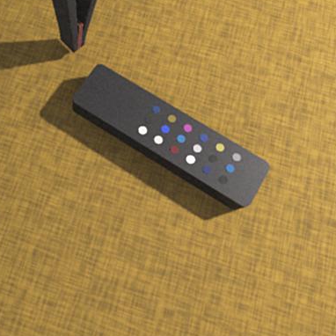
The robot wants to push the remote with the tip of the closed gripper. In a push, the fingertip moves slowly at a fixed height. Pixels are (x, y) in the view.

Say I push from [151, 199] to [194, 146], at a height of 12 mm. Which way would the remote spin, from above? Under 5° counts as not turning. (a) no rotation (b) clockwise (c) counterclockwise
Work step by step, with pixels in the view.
In the view, it goes mostly up.
The center of mass is at [166, 135].
The push's line passes right of the center of mass.
Pushing up, right of the center of mass, turns it counterclockwise.
Answer: c
